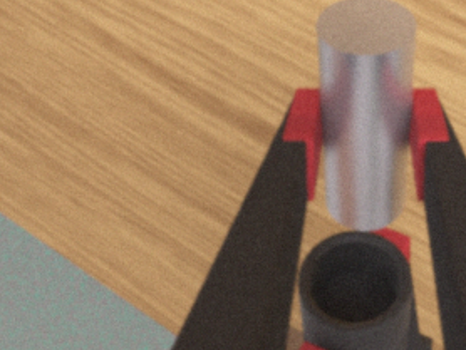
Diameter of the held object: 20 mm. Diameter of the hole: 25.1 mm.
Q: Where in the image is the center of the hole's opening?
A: [355, 277]
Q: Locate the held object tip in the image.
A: [365, 197]
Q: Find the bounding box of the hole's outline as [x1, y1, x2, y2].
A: [309, 238, 400, 320]
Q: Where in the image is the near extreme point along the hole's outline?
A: [355, 320]
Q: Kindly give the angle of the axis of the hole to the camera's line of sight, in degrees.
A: 33
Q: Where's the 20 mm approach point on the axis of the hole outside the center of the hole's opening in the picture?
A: [354, 232]
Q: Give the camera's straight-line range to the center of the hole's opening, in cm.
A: 19.1 cm
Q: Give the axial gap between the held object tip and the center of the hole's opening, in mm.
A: 31
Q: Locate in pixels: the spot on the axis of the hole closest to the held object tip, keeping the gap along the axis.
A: [354, 205]
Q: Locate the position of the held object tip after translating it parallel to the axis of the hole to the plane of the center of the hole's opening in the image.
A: [365, 269]
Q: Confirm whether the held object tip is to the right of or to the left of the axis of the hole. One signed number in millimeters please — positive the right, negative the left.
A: 3
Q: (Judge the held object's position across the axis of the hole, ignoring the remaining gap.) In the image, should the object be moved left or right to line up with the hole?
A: Left
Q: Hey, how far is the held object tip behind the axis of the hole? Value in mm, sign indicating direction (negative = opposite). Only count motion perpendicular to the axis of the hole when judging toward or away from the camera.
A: 2
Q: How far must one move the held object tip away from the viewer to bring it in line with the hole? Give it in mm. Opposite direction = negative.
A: -2
